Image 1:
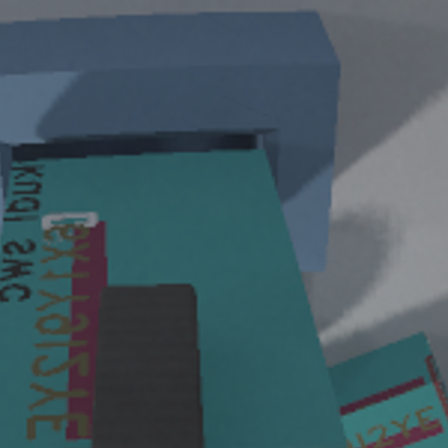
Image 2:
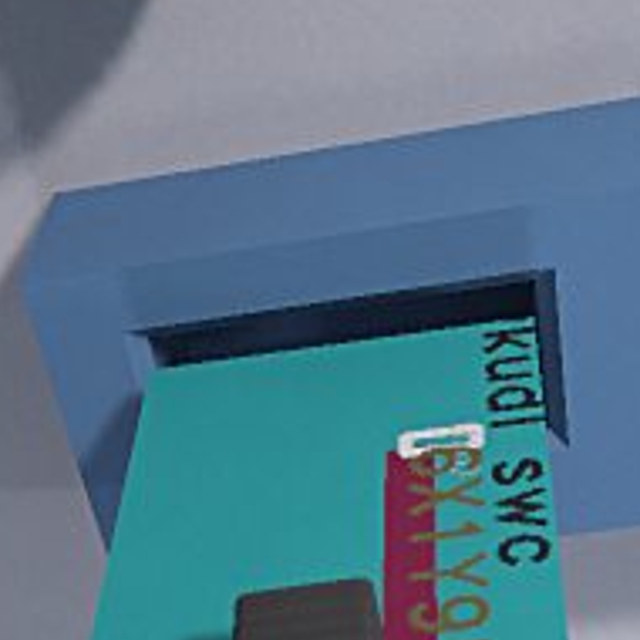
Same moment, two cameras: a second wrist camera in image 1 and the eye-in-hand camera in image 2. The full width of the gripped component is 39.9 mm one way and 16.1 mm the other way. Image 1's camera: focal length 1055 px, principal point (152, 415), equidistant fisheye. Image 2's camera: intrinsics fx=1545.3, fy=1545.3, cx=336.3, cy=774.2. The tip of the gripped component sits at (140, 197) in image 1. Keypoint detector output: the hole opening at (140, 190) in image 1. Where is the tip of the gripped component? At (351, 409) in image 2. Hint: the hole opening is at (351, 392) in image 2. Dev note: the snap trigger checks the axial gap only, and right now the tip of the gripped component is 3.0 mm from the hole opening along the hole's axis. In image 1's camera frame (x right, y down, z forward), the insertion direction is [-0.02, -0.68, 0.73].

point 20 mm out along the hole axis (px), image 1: (142, 258)
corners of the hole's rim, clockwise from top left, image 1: (9, 150), (266, 139), (263, 230), (20, 240)
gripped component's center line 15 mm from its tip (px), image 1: (143, 245)
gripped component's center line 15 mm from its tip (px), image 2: (347, 491)
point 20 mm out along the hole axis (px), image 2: (348, 494)
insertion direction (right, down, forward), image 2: [0.02, -0.68, 0.73]
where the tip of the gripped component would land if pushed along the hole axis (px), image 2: (351, 395)
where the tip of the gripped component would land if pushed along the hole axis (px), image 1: (140, 188)

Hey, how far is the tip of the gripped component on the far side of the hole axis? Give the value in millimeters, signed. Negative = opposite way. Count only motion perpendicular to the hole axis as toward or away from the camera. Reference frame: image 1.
-0.3

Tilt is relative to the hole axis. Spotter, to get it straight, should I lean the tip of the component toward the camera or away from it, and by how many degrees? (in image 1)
Toward the camera, 2°

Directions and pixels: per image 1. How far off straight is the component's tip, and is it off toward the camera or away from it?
2°, away from the camera

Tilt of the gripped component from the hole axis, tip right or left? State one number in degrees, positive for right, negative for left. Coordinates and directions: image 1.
-1

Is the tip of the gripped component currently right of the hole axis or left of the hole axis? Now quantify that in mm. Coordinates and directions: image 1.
0.0 mm
